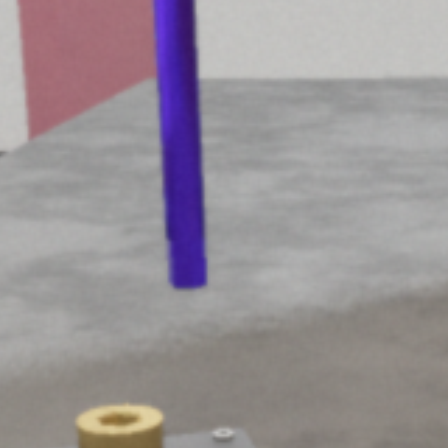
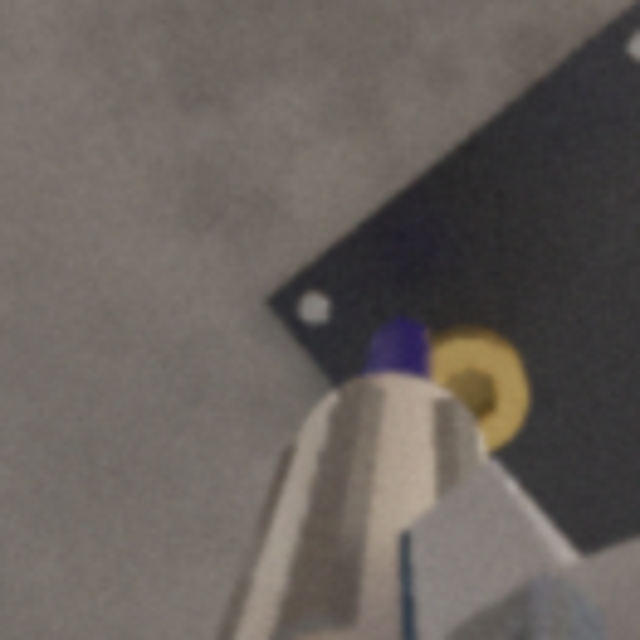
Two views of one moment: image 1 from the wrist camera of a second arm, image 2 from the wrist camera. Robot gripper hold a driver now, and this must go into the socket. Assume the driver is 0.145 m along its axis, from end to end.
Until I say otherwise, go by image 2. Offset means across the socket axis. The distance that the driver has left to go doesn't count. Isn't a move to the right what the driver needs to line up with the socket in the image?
Yes
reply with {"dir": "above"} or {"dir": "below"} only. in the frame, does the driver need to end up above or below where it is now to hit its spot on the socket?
{"dir": "below"}
